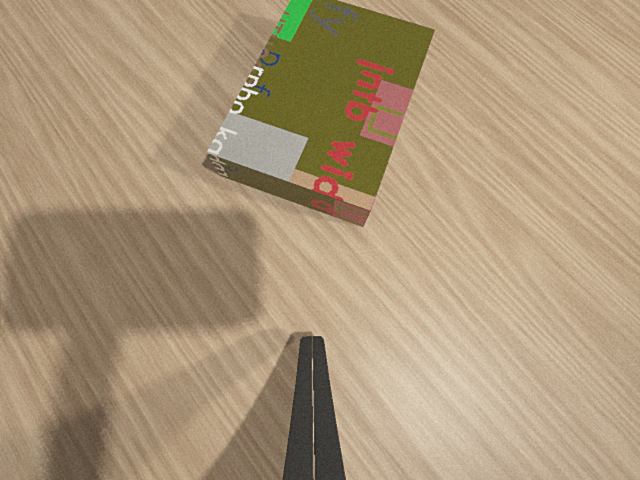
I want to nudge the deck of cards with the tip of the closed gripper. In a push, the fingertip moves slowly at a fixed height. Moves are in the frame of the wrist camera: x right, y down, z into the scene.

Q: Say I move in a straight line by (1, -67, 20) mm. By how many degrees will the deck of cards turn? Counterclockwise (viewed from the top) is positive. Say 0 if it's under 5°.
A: 0

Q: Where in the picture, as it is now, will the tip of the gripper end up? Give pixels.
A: (316, 147)

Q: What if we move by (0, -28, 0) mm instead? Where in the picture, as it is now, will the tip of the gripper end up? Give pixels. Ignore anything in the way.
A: (312, 249)
